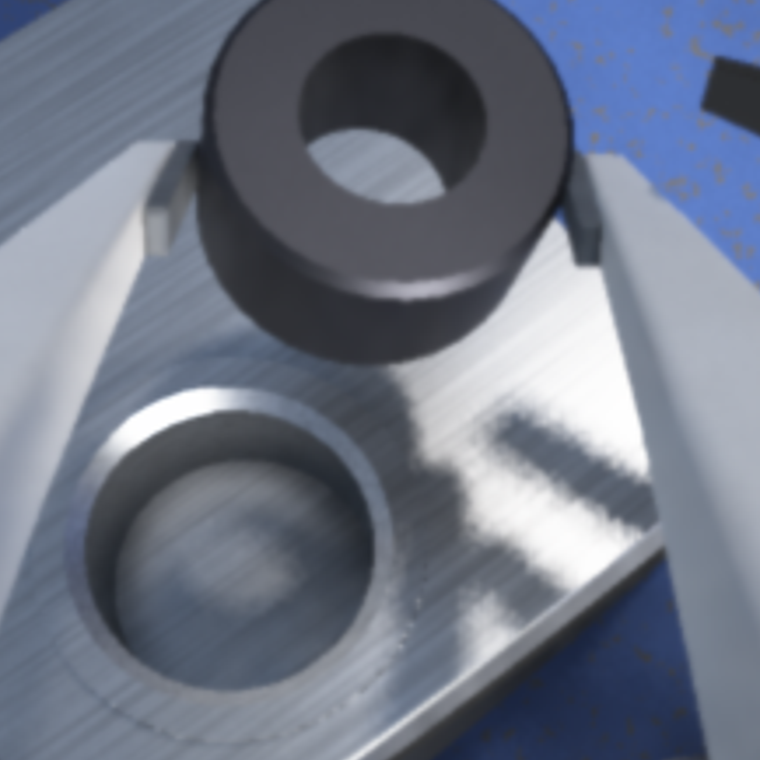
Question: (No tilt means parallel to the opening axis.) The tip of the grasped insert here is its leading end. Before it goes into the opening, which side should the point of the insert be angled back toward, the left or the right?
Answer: It should be angled back toward the right.
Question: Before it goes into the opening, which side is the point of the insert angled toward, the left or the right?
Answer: It's angled toward the left.
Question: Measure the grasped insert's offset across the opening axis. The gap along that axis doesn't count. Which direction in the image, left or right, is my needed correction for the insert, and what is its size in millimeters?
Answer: Left, 20.8 mm
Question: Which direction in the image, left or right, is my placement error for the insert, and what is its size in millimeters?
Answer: Right, 20.8 mm
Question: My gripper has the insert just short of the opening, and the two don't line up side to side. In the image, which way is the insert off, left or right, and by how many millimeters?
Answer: Right, 20.8 mm
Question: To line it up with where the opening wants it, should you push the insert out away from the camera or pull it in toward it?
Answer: Pull in
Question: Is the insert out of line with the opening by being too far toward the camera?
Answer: No
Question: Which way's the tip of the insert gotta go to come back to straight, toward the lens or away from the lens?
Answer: Toward
